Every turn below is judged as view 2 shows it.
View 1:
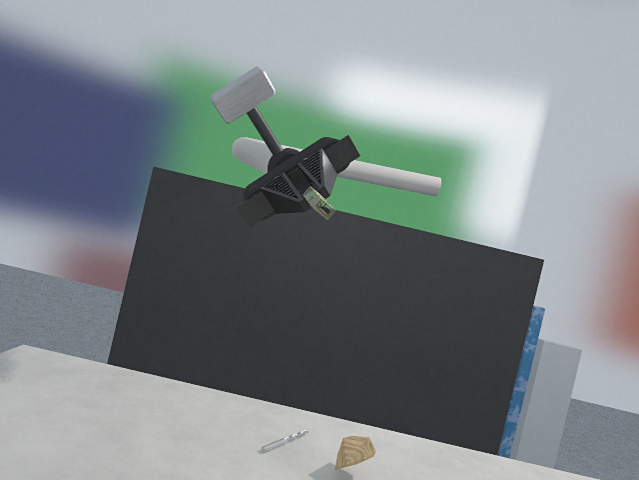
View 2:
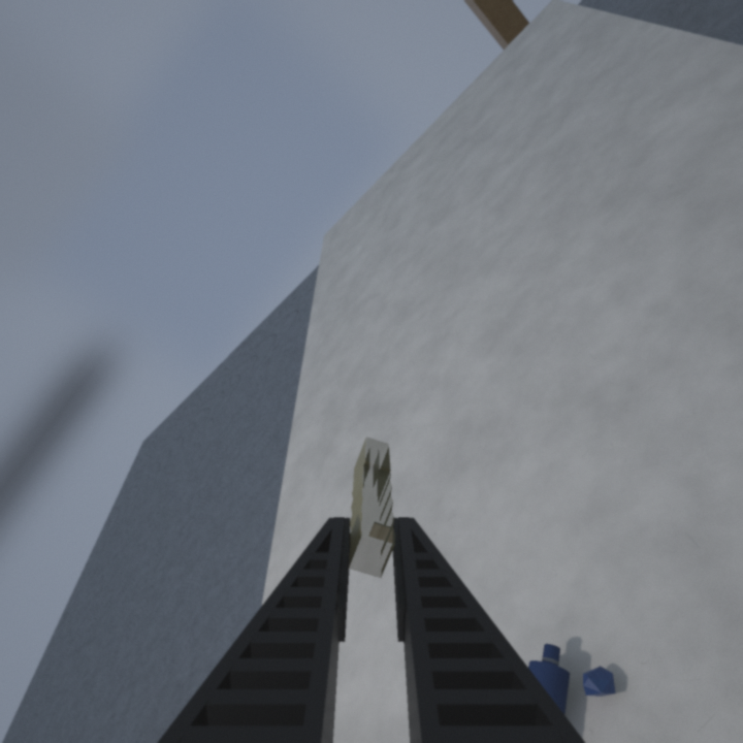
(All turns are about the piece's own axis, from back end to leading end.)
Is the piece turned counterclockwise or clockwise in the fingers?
Clockwise

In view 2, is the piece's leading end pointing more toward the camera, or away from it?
Away

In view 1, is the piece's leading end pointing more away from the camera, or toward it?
Toward
